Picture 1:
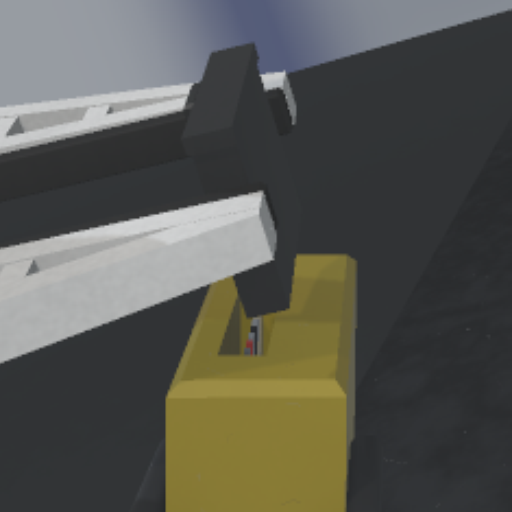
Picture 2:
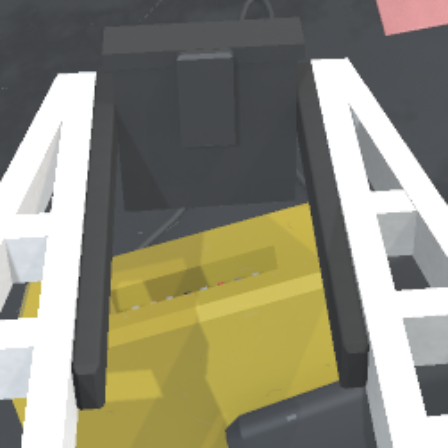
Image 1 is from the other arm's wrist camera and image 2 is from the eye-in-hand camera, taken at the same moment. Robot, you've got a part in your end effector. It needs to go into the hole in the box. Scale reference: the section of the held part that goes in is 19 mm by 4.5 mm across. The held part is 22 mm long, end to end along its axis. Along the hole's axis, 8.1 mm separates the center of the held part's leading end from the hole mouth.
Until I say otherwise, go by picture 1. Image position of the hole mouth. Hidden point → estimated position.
x=252, y=317
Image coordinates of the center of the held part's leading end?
x=276, y=262
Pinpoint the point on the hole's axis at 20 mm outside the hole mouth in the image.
x=253, y=143
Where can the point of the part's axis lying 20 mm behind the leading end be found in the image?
x=225, y=100
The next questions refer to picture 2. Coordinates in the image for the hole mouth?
x=191, y=280
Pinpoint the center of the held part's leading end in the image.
x=210, y=194
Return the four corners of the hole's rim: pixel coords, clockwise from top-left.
x=108, y=291, x=274, y=245, x=277, y=268, x=105, y=316
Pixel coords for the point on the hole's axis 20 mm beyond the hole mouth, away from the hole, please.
x=140, y=122
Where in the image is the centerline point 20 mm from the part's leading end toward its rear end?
x=204, y=48
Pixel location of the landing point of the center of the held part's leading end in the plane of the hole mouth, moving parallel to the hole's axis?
x=228, y=255
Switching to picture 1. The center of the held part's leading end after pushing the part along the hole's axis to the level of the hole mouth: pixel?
x=276, y=333
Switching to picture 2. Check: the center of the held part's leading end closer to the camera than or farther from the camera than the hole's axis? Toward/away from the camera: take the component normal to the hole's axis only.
Farther
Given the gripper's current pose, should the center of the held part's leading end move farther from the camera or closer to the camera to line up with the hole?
Closer
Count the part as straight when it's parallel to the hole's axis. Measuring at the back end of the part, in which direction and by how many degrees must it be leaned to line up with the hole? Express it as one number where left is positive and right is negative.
+10.7°
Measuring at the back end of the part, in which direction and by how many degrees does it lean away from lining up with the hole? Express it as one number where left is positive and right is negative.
-10.7°
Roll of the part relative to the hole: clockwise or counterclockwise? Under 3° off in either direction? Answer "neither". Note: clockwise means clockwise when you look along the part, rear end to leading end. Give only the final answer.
neither
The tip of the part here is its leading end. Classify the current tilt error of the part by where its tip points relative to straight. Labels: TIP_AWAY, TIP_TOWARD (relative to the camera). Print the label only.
TIP_AWAY
